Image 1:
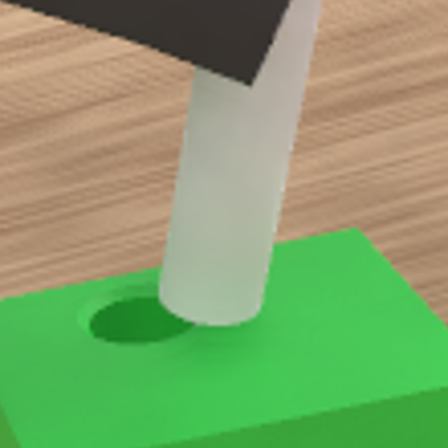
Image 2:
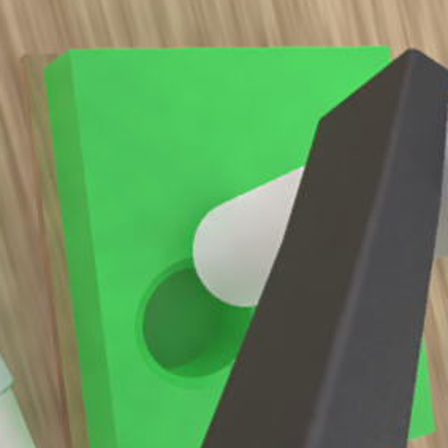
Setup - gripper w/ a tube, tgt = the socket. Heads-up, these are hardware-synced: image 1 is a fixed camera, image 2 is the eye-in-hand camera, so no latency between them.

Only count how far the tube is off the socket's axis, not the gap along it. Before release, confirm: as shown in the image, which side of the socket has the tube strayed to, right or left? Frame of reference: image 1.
Right

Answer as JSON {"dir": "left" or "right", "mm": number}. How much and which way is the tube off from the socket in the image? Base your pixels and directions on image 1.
{"dir": "right", "mm": 13.9}

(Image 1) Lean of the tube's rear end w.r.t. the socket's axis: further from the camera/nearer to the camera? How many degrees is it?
3° nearer

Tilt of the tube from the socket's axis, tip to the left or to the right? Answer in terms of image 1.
left

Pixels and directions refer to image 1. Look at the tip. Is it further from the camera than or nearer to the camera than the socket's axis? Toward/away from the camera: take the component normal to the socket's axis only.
nearer

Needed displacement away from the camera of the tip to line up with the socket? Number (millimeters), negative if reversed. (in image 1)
4.4
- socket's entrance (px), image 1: [140, 313]
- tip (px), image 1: [209, 298]
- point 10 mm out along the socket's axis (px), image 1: [138, 269]
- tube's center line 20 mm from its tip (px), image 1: [225, 208]
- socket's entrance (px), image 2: [202, 322]
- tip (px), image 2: [243, 253]
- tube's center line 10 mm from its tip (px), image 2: [268, 244]
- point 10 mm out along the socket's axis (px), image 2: [222, 326]
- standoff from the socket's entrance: 4.7 mm
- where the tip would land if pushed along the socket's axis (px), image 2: [234, 252]
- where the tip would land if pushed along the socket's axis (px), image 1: [209, 319]
